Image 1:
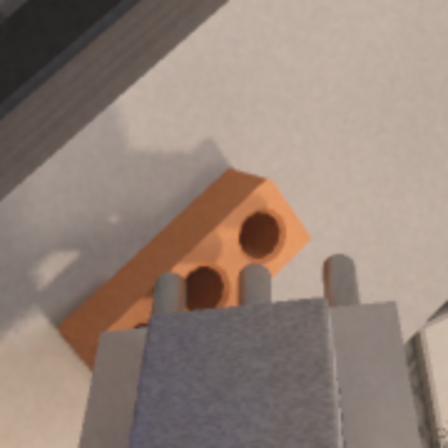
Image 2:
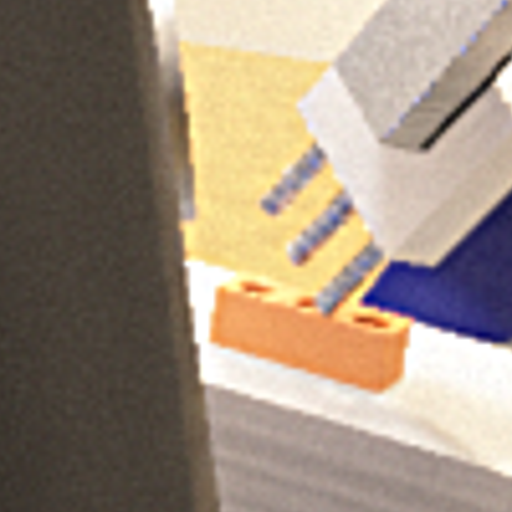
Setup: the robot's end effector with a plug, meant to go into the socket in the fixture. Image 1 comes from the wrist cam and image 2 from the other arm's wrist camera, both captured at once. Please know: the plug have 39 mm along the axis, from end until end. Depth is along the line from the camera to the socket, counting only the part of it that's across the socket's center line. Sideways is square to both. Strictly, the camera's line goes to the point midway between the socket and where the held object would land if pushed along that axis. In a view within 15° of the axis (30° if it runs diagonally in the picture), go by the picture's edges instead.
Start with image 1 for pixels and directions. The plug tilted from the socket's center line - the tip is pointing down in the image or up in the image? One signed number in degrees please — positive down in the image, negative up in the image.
-28.3

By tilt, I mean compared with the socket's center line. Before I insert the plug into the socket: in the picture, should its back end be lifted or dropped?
Lifted

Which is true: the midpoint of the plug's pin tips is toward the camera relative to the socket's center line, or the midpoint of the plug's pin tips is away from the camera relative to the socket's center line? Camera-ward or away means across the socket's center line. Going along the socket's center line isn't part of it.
Away

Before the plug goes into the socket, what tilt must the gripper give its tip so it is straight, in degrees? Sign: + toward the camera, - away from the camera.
+19.8°

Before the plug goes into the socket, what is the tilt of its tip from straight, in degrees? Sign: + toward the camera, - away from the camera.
-19.8°

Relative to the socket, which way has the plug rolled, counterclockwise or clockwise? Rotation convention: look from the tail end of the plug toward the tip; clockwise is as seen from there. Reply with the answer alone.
Clockwise

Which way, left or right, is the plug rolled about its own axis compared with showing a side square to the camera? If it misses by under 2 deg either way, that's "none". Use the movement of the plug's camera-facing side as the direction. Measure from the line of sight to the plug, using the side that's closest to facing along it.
Left
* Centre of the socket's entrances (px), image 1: (204, 291)
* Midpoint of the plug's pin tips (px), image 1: (254, 277)
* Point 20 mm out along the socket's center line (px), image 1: (315, 342)
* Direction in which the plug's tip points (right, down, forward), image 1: [0.02, -0.40, 0.92]
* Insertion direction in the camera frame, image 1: [-0.49, -0.10, 0.87]
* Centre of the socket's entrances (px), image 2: (313, 302)
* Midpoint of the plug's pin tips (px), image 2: (295, 257)
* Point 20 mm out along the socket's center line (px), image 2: (338, 151)
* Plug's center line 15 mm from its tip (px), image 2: (369, 180)
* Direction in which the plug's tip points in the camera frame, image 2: [-0.53, 0.56, 0.63]
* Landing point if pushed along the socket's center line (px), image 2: (289, 296)
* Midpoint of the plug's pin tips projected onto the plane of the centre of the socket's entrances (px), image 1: (227, 266)

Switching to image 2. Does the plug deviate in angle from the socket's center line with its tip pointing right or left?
Left

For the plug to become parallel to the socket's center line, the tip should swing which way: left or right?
Right
